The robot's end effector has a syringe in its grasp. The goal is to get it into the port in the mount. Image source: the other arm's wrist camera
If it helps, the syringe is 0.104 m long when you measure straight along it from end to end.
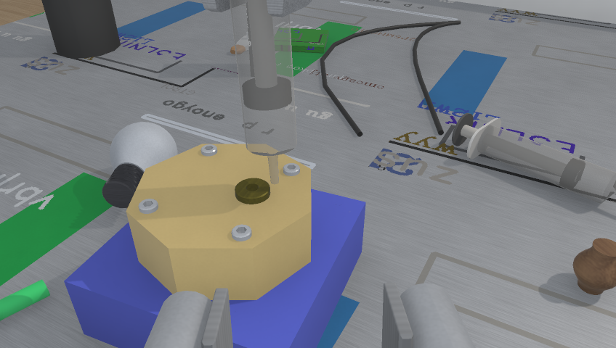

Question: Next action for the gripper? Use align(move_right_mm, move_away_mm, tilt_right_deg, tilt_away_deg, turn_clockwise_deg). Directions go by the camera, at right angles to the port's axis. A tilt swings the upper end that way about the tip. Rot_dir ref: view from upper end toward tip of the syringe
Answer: align(-8.4, 1.3, 2, -5, 0)
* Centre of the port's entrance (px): [252, 187]
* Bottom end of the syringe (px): [274, 182]
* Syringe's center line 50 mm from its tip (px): [263, 47]
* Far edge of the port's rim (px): [252, 183]
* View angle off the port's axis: 54 degrees
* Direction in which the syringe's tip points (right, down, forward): [0.04, 0.87, 0.50]
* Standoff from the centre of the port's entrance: 3 mm
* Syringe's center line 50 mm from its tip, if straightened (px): [269, 51]
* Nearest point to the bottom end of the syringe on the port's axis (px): [251, 181]
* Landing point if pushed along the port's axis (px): [275, 188]
